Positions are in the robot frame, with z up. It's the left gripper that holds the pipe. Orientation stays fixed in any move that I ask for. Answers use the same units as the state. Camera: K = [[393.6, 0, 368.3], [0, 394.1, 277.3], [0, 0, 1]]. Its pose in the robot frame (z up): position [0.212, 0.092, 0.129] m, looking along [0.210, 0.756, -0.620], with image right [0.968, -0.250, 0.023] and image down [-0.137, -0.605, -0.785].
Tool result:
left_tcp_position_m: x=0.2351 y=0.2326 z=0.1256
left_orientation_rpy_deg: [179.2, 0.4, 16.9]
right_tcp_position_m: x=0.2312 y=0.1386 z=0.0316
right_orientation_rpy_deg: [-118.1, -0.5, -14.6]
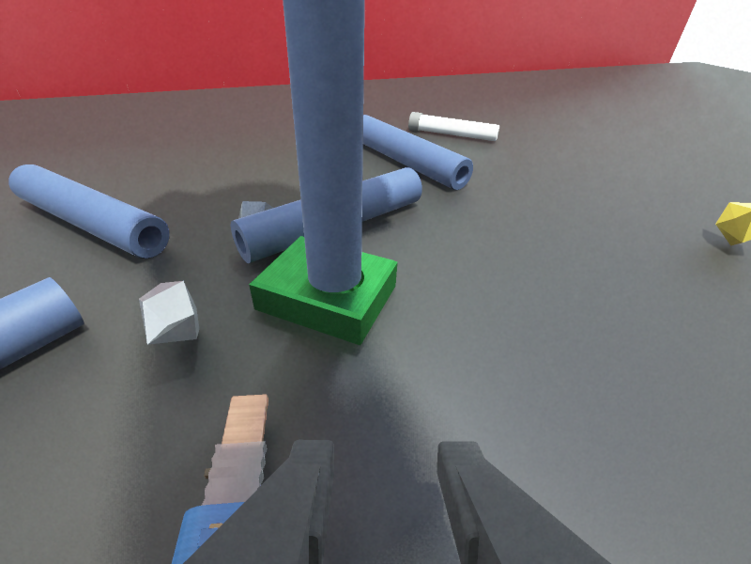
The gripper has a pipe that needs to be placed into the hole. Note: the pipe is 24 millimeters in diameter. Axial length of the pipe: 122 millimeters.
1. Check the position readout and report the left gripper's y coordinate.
0.2326 m
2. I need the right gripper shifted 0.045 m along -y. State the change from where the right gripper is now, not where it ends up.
x=0.0000 y=-0.0450 z=0.0000
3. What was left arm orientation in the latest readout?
[179.2, 0.4, 16.9]
